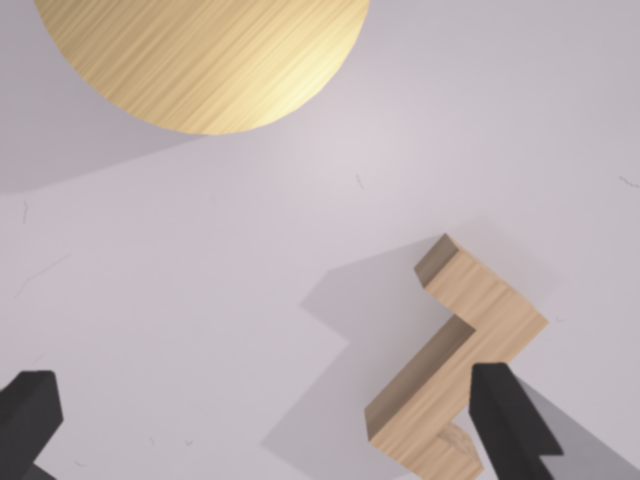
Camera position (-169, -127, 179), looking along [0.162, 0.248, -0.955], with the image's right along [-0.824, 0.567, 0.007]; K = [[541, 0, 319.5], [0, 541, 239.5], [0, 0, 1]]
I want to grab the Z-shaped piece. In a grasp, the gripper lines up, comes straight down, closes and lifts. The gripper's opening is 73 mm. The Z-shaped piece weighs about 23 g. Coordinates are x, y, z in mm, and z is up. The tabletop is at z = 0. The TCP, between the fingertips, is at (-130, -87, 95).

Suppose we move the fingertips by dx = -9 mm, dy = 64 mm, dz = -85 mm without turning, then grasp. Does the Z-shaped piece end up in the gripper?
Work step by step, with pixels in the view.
Open fingertips: (310, 374) and (515, 371)
Their height above the table: 10 mm
Way in: clear.
The fingers overlap it by 10 mm from their tips.
Width at the pads: 25 mm
Once gripped, the pads press on it head-on.
Weight: about 23 g
Center of mass: (449, 369), 1 mm horizontally from the middle of where it's gripped
The pads can hold that.
Answer: Yes

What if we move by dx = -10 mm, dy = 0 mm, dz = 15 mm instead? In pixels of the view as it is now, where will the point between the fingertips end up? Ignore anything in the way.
(312, 412)

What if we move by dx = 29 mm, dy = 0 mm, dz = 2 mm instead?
(136, 477)

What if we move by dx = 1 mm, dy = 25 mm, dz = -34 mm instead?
(333, 388)

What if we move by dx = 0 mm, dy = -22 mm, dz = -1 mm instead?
(189, 297)

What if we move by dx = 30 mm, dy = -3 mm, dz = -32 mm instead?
(169, 369)

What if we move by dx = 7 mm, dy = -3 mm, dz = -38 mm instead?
(250, 311)
